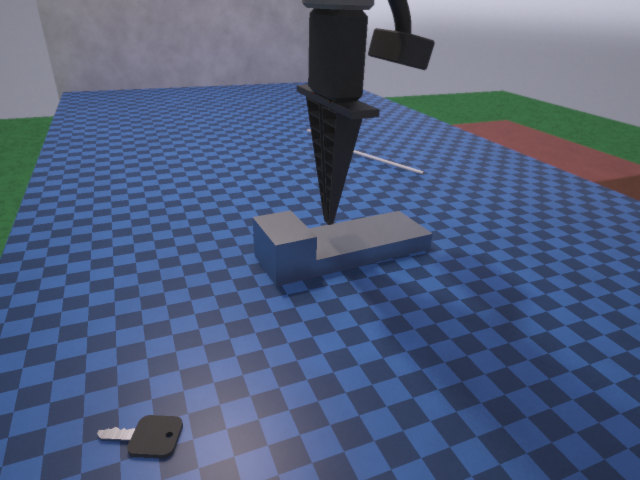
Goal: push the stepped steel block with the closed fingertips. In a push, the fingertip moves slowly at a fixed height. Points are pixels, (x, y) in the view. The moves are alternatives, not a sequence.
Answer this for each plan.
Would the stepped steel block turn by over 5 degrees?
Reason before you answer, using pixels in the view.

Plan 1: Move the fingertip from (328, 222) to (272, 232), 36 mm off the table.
Center of mass: (331, 243)
Looking along the push, its line passes 1 mm left of the center of mass.
That leaves almost no lever to turn it.
Answer: No.

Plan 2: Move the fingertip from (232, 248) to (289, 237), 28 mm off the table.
Center of mass: (331, 243)
Looking along the push, its line passes 1 mm left of the center of mass.
That leaves almost no lever to turn it.
Answer: No.

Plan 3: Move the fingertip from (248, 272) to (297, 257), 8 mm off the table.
Center of mass: (331, 243)
Looking along the push, its line passes 1 mm left of the center of mass.
That leaves almost no lever to turn it.
Answer: No.
